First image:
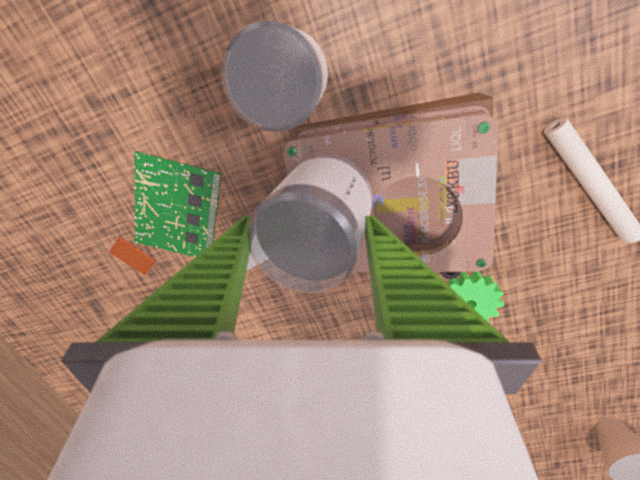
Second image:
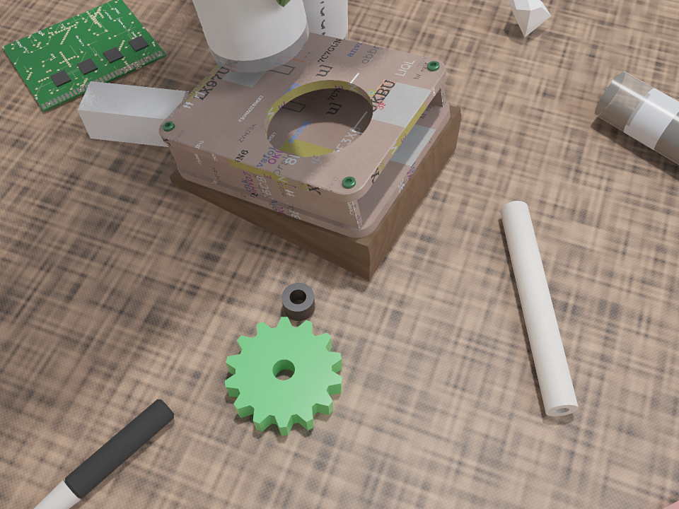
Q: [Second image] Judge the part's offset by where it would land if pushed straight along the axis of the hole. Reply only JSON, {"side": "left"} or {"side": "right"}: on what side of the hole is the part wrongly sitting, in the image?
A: {"side": "left"}
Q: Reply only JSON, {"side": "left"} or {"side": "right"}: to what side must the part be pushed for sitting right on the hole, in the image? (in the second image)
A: {"side": "right"}
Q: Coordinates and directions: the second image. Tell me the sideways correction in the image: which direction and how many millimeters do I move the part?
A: Right, 13 mm
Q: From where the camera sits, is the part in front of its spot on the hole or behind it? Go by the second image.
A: behind
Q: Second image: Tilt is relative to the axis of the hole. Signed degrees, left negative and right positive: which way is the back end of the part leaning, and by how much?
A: +2.1°
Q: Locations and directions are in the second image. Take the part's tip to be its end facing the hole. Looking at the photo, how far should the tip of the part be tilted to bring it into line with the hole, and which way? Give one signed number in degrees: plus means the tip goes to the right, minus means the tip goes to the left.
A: 2.1°
